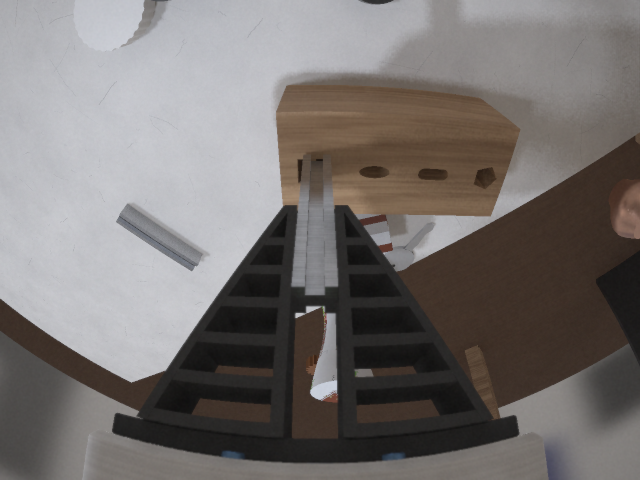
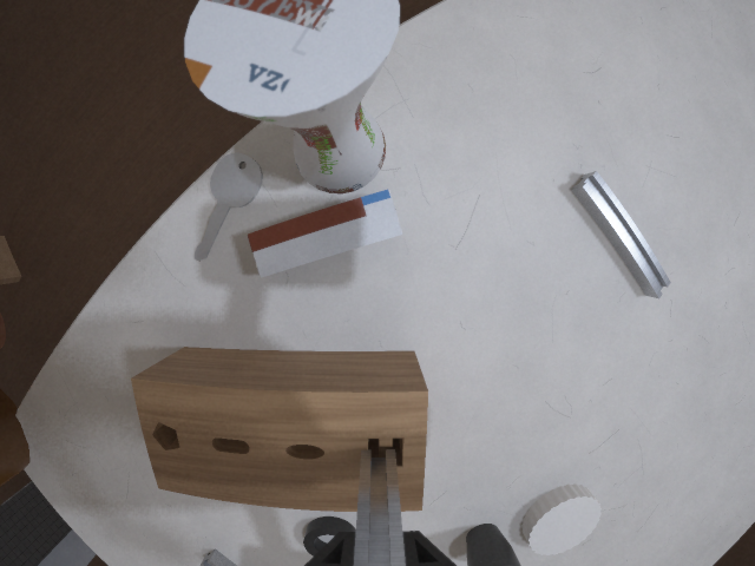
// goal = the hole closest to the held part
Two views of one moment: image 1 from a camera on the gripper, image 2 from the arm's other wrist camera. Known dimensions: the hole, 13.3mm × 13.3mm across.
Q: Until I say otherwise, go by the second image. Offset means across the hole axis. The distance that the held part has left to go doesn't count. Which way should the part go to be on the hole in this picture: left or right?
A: right
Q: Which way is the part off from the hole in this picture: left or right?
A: left
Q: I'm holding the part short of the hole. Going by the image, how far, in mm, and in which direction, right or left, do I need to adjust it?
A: 3 mm, right
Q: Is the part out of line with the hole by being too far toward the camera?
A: No
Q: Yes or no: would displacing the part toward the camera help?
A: Yes
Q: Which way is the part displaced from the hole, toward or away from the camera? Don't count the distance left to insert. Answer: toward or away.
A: away
